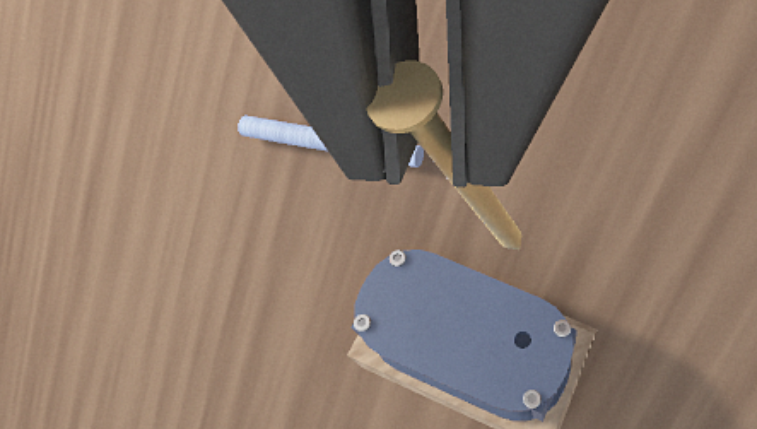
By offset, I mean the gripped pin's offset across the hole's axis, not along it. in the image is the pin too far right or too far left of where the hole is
too far right
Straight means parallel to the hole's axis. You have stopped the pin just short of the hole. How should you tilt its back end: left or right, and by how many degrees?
Right, 11°
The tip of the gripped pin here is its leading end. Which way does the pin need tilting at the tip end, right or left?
Left
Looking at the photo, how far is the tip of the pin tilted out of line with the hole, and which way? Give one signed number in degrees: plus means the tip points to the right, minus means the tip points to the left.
11°
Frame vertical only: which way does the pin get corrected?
Toward the bottom
